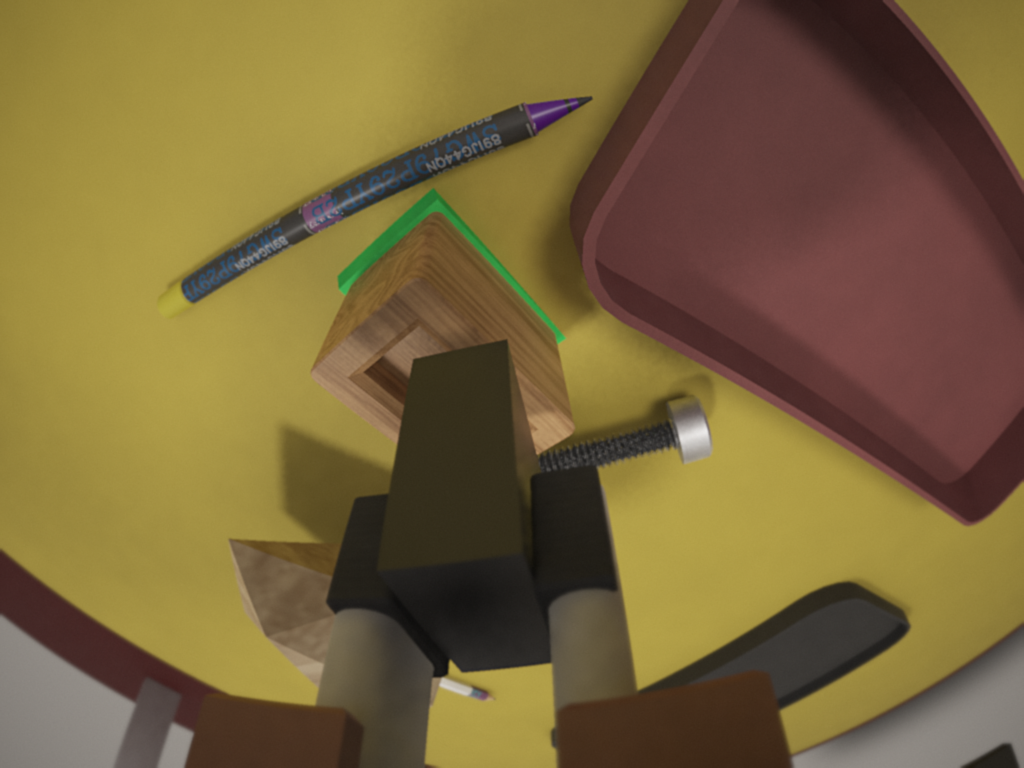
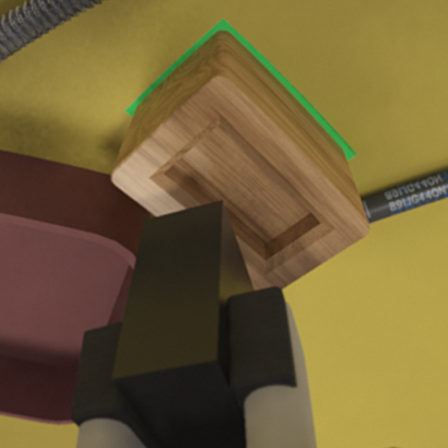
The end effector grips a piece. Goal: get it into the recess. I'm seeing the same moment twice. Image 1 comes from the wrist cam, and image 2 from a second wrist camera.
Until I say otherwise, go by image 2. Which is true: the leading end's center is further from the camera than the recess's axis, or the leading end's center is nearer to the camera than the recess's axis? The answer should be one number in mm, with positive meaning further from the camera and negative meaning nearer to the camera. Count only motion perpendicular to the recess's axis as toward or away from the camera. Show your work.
Image 2: leading end at (208, 271), recess at (245, 202)
Image 1: leading end at (483, 421), recess at (445, 404)
Let g be the gap along the axis, d the offset away from image 2's camera, and s the offset to the right in image 2
s ≈ -7.1 mm
In image 2 it looks 13.5 mm out along the axis: 0.53 g + 0.85 d + 0.05 s = 13.5
In image 1 it looks 2.4 mm out along the axis: 0.65 g - 0.76 d + 0.04 s = 2.4
Solving: g = 13.4 mm, d = 7.9 mm
Answer: 7.9
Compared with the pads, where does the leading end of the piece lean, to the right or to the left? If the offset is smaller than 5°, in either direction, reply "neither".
neither
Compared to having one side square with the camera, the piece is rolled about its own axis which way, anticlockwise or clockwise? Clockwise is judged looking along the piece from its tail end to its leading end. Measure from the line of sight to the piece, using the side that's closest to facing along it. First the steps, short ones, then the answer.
Across its leading end, its midline runs from (172, 279) to (245, 263)
Square to the camera, that would run from (170, 269) to (246, 273)
So it's rolled about 20° anticlockwise
Answer: anticlockwise
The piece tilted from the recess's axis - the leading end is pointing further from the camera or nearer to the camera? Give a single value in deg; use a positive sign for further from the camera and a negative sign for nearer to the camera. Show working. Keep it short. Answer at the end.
If it were straight, the piece would be seen about 39° from end-on
It's seen about 40° from end-on
Its tail end leans 40 - 39 = 1° further from the camera, so its leading end points nearer to the camera
Answer: -1
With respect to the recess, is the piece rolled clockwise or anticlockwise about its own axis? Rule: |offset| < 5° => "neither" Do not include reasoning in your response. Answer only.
clockwise
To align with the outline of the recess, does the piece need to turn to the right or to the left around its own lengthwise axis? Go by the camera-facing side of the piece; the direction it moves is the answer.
left
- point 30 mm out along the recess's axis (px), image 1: (436, 526)
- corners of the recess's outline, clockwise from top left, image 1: (361, 378), (417, 331), (525, 428), (468, 463)
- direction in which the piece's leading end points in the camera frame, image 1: [-0.05, -0.60, 0.80]
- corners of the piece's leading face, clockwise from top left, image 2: (144, 219), (222, 199), (263, 317), (196, 329)
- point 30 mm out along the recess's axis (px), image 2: (247, 298)
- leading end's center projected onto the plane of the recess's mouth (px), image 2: (210, 232)
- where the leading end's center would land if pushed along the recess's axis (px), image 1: (483, 374)
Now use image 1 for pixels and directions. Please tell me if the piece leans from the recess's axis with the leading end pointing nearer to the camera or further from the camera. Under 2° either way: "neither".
neither
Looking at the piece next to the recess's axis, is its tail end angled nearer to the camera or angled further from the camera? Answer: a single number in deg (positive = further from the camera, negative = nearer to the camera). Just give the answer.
-1
